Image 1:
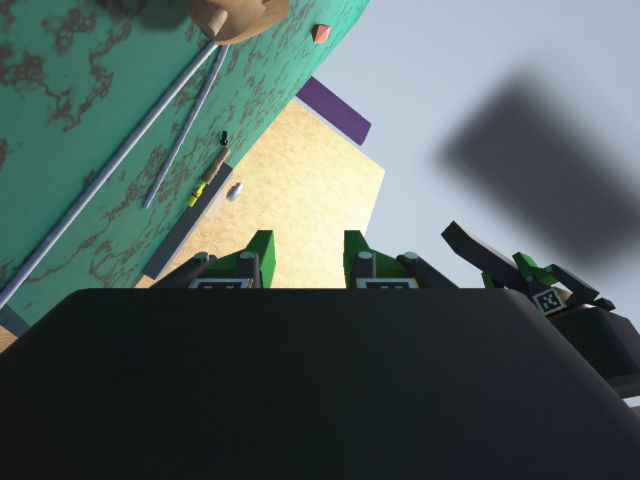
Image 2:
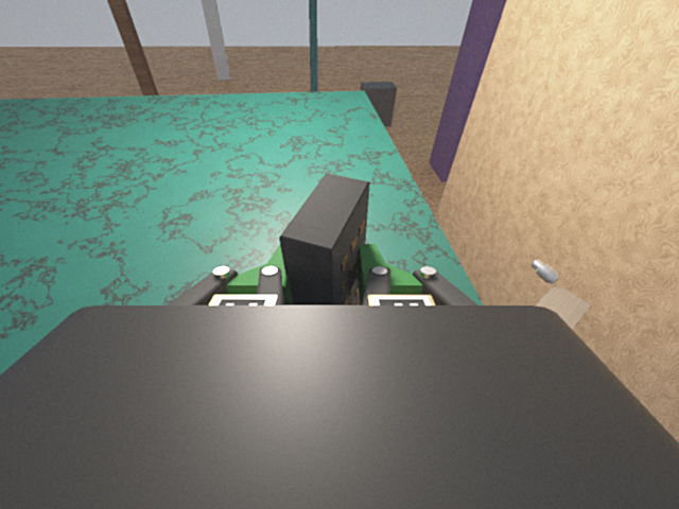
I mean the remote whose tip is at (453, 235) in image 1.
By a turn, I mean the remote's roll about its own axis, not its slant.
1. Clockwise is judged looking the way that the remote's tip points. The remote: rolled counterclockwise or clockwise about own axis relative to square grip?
Clockwise

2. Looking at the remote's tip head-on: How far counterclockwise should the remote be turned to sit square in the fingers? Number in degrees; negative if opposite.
-20.3

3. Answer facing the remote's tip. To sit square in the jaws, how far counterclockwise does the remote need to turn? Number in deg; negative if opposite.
-20.3

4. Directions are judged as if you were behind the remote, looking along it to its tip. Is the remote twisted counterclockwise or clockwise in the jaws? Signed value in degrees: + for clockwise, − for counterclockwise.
+20.3

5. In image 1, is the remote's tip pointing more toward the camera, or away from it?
Toward
